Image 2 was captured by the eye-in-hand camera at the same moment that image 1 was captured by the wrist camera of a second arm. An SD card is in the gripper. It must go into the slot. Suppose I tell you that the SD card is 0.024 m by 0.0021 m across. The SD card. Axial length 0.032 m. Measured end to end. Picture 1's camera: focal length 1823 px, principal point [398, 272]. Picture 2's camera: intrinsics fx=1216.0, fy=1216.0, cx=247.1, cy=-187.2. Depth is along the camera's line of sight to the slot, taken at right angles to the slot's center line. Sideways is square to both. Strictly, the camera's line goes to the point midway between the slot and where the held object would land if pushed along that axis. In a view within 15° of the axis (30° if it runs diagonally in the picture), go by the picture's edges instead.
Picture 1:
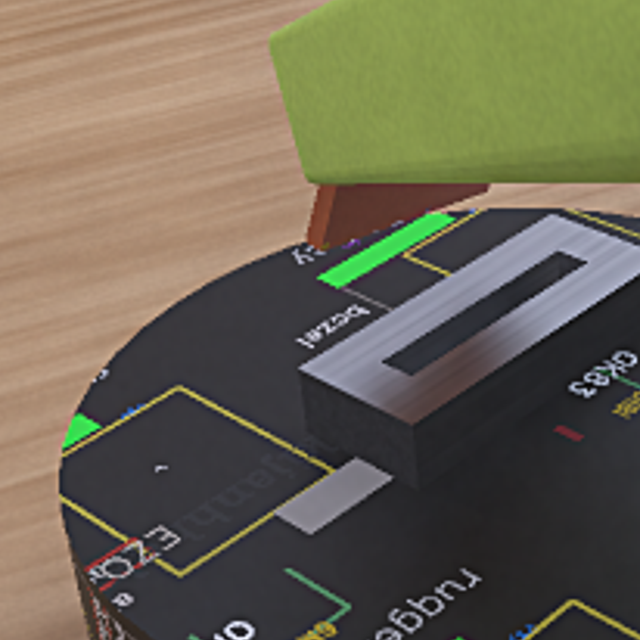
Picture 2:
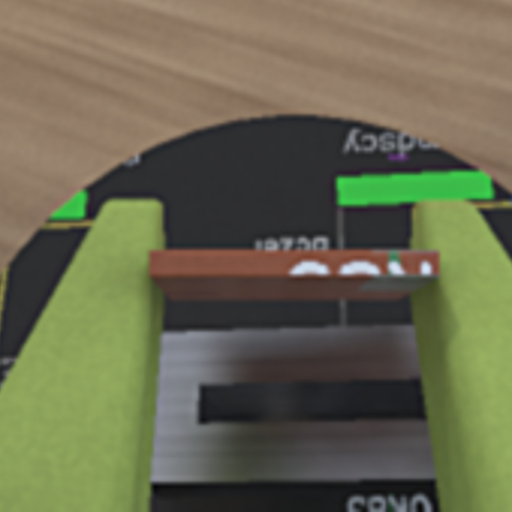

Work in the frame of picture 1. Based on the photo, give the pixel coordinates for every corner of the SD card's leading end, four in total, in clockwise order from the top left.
[304, 242], [472, 183], [487, 193], [319, 254]
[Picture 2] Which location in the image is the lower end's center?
[284, 289]
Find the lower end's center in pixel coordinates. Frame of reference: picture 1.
[399, 216]
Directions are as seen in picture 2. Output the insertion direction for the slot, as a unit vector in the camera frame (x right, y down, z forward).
[0.17, 0.64, 0.75]
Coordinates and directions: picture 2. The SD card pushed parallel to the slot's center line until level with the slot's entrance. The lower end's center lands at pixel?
[295, 315]
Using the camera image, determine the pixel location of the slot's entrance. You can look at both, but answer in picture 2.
[316, 401]
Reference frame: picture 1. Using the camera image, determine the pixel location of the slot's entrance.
[488, 310]
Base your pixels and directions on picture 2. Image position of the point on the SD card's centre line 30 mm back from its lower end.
[293, 265]
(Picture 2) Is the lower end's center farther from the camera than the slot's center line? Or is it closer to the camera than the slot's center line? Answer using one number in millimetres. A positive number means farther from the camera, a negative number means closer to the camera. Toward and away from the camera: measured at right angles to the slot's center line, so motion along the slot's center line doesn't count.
9.0
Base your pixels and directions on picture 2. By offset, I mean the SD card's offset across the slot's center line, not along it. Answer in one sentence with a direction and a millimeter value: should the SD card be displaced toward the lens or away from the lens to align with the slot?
It should be displaced 9.0 mm toward the lens.
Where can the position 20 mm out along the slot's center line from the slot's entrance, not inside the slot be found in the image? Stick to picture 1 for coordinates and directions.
[475, 126]
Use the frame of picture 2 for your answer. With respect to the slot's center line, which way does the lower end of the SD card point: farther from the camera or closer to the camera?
Farther
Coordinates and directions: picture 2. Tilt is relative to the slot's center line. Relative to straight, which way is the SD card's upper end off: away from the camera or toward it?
Its upper end is off toward the camera.
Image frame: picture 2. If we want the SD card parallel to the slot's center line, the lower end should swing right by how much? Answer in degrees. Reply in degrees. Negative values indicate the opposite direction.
3
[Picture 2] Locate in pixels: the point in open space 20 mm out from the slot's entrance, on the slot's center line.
[288, 343]
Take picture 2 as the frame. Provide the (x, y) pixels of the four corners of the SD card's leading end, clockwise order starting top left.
[171, 278], [396, 278], [397, 299], [171, 299]
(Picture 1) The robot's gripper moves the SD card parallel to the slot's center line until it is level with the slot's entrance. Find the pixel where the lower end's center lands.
[406, 291]
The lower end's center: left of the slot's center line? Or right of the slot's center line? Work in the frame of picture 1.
Left
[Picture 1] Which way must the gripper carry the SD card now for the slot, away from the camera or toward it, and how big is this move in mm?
Toward the camera, 4.8 mm.
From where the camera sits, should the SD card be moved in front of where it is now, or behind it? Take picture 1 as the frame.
in front
